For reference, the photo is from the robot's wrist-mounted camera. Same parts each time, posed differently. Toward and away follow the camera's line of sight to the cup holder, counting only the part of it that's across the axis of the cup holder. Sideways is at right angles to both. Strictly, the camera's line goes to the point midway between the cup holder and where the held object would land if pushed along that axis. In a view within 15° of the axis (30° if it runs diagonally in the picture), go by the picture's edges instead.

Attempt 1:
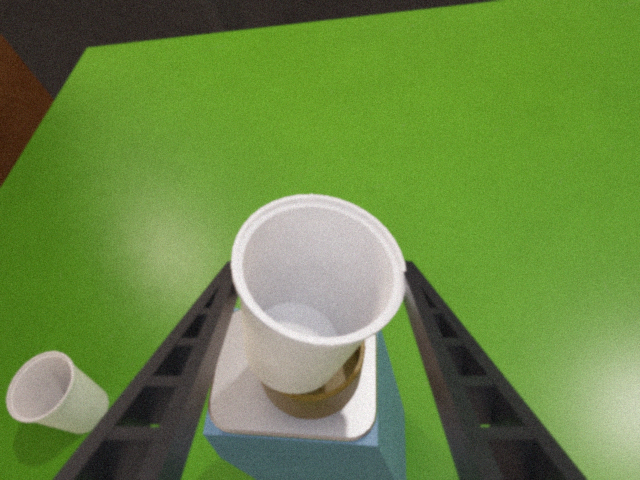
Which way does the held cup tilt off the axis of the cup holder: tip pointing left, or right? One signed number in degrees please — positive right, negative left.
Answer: -10.4
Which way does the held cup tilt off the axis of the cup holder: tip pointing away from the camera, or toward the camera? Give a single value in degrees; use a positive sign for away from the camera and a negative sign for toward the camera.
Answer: -0.6
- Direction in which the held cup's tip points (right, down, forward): [-0.18, 0.58, 0.80]

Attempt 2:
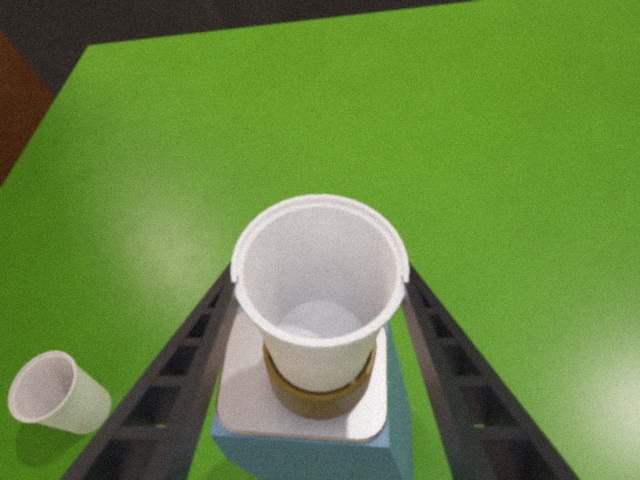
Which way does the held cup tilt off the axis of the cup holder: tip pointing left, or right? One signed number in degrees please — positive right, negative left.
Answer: 0.0
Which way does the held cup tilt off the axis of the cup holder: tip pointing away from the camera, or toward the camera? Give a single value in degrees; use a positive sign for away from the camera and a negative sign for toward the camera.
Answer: 0.0
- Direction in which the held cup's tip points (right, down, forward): [0.00, 0.56, 0.83]

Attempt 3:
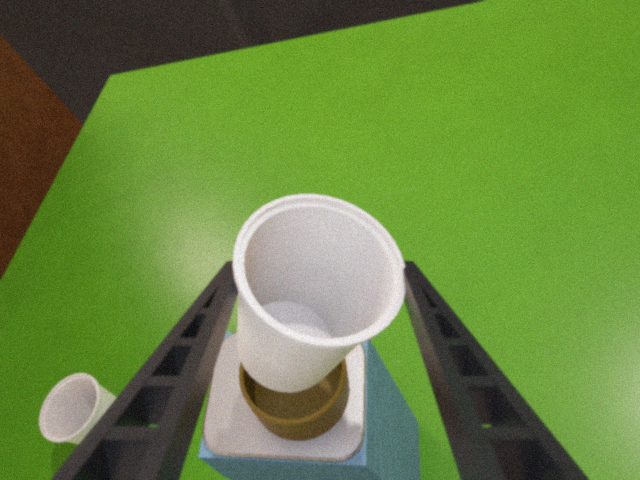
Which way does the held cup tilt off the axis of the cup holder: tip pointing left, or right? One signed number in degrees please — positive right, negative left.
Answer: -17.8
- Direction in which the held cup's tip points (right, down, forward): [-0.23, 0.56, 0.79]

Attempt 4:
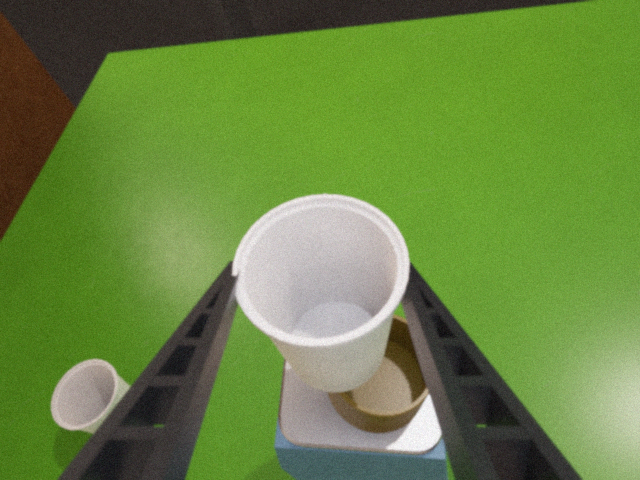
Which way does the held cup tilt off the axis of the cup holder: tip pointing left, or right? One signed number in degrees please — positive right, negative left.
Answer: 6.1
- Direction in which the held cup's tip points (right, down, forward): [0.11, 0.57, 0.82]

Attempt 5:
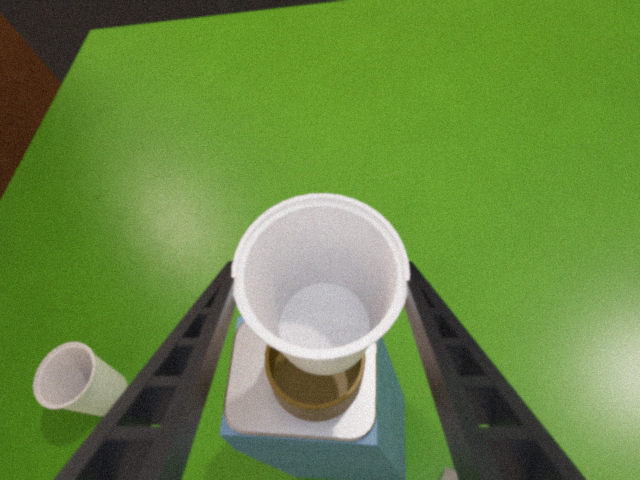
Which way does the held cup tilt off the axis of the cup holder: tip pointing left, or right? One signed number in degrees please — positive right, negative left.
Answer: 1.0
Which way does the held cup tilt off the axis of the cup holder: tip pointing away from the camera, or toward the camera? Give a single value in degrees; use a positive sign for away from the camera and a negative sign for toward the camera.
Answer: 4.6
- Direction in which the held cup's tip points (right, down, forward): [0.03, 0.43, 0.90]

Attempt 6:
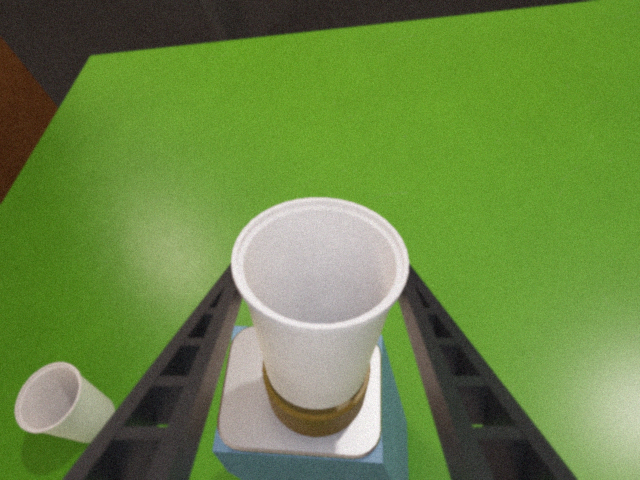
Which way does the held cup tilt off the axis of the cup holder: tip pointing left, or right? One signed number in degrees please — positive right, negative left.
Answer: -1.5
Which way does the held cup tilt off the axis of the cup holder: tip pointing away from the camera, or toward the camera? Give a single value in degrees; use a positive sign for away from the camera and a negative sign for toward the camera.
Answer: -10.2
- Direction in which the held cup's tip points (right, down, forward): [-0.02, 0.70, 0.71]

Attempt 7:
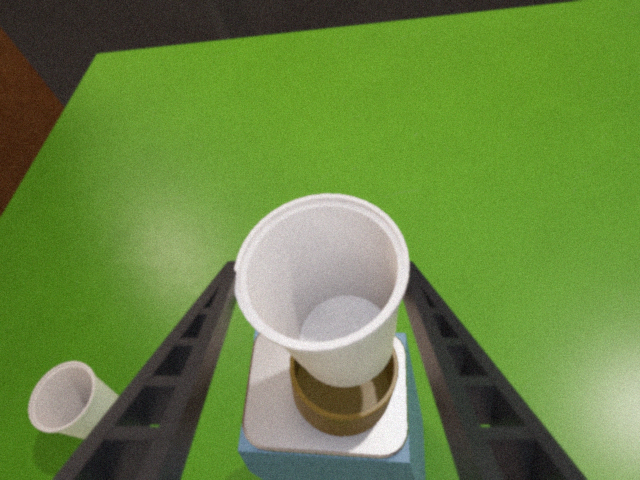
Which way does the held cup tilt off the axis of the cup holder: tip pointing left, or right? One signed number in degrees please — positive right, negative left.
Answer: 9.4
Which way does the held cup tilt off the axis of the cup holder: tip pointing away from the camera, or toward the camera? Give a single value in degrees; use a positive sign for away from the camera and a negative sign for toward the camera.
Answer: 3.2
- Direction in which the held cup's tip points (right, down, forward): [0.17, 0.52, 0.83]

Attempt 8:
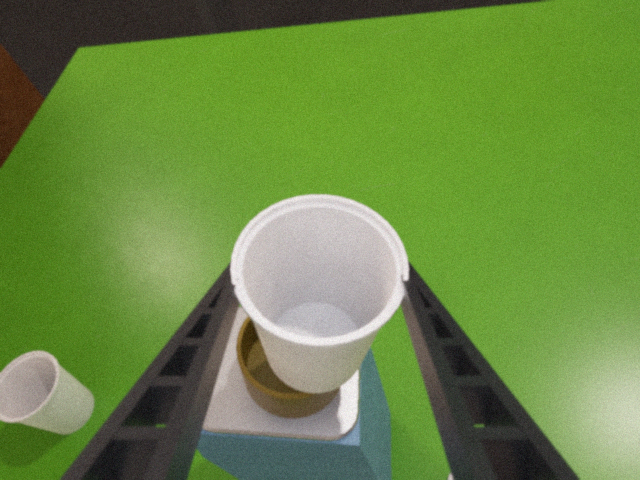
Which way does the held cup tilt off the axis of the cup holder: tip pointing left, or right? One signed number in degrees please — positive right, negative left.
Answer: -0.9
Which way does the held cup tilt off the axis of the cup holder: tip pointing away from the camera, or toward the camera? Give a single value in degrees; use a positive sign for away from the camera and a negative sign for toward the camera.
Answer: -0.4
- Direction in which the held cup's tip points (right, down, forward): [-0.03, 0.57, 0.82]
